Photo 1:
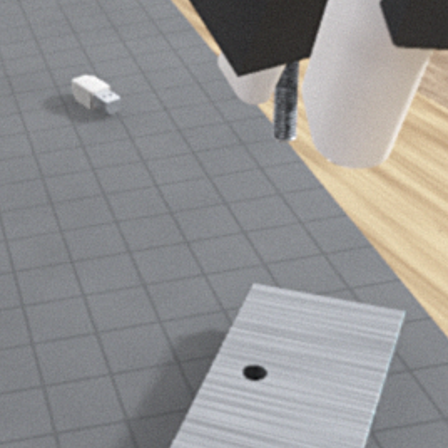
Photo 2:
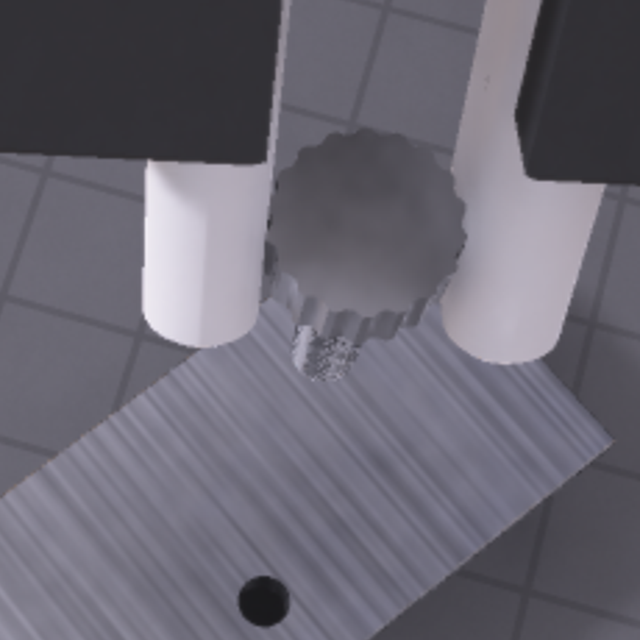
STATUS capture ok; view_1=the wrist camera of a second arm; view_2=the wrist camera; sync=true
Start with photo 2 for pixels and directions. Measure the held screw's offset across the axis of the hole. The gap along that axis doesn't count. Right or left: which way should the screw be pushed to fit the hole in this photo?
It should be pushed to the right.
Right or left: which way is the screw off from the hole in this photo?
It's off to the left.
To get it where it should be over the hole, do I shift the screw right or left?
right
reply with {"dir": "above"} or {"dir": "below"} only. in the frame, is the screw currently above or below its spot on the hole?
{"dir": "above"}
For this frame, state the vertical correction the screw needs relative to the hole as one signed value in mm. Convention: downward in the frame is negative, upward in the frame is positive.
-5.6 mm
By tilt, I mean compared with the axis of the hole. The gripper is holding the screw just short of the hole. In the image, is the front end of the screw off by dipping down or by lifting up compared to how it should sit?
up
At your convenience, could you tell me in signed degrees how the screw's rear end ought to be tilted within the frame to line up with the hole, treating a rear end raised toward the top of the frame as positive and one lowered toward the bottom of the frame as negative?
+3°
